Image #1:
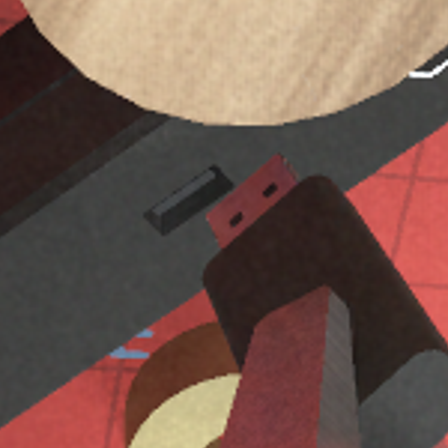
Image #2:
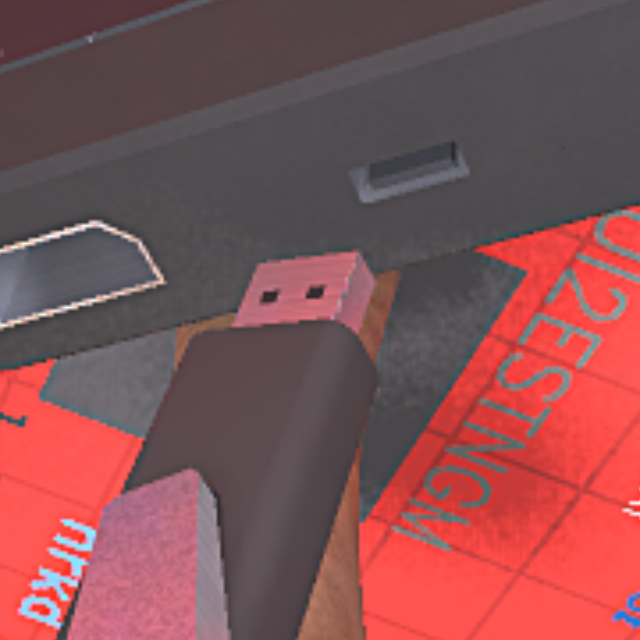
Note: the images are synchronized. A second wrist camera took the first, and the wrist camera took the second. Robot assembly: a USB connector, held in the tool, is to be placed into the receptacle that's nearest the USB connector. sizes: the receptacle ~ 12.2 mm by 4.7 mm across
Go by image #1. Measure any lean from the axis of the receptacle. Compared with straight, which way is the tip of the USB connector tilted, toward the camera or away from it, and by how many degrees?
Away from the camera, 6°
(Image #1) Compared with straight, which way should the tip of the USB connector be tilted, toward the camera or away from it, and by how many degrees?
Toward the camera, 6°
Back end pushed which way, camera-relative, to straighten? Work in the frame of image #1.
Away from the camera.
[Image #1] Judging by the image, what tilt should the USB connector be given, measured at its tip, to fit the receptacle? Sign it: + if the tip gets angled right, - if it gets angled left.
11°
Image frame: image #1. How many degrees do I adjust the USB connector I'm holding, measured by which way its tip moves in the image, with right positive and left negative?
11°
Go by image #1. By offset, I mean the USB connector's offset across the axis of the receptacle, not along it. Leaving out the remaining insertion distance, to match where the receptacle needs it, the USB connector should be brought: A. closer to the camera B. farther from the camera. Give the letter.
B
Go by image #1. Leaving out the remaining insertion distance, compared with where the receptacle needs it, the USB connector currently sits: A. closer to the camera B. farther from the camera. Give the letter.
A
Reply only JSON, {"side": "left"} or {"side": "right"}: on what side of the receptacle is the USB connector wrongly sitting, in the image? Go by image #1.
{"side": "right"}
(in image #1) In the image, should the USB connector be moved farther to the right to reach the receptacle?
No
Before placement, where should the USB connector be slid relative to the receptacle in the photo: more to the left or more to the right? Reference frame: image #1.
It should be slid more to the left.
